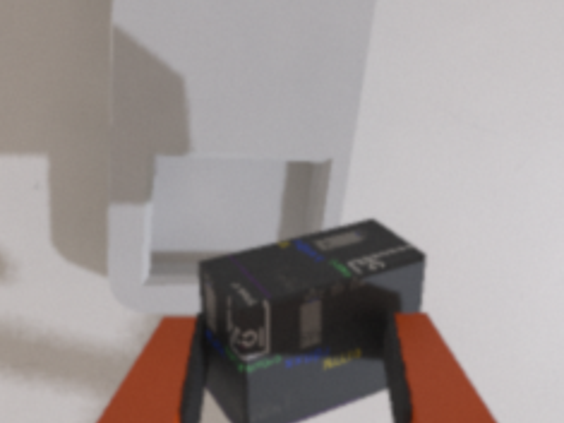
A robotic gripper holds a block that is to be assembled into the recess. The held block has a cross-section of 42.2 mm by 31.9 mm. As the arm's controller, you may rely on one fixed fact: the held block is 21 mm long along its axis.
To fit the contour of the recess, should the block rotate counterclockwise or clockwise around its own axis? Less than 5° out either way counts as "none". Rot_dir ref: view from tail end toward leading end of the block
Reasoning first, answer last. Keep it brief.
Across its leading end, its midline runs from [204, 325] to [364, 278]
Matched to the recess, that would run from [204, 314] to [363, 288]
So it's rolled about 8° counterclockwise
Answer: Clockwise

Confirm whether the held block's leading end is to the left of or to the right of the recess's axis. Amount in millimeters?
Right, 3.5 mm

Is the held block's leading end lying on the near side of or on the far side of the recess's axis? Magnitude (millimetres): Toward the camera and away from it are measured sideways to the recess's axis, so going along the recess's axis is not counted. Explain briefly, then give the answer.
Leading end at [288, 300], recess at [236, 221]
Gap along the axis ≈ 40.2 mm
Pushed straight in, it lands at [253, 226]
Its miss has a component of 11.3 px to the far side
Scale that way ≈ 3.36 px/mm
Offset = 11.3 / 3.36 = 3.4 mm
Answer: Far side, 3.4 mm

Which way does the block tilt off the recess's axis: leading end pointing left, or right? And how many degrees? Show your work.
Leading end at [288, 300]
20 mm back along its center line: [335, 346]
If it were straight, that would be at [312, 350]
The difference has a component of 22.6 px right
At about 4.97 px/mm, that's 22.6 / 4.97 = 4.5 mm
Its tail end leans asin(4.5 / 20) = 13° that way, so its leading end points left
Answer: Left, 13°

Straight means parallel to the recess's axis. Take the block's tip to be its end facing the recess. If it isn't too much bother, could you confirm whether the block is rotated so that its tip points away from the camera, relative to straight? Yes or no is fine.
No

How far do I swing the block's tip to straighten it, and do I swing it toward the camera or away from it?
7°, away from the camera

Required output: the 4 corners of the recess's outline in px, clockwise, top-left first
[155, 157], [324, 164], [308, 277], [149, 278]

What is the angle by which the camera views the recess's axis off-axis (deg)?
26°

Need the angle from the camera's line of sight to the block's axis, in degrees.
42°

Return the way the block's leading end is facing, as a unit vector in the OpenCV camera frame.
[-0.50, -0.42, 0.76]

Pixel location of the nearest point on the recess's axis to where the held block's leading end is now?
[269, 295]

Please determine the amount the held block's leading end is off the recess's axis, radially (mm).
4.8 mm

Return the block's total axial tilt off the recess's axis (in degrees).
15°
